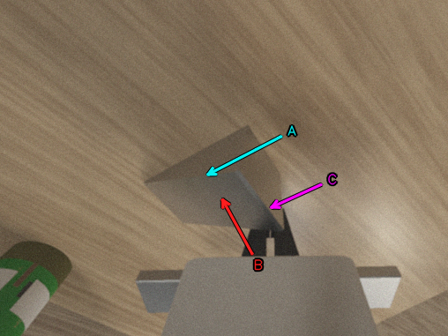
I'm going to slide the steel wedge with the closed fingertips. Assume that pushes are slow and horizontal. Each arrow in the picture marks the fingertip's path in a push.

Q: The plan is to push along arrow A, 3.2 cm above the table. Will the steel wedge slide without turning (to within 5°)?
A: No.
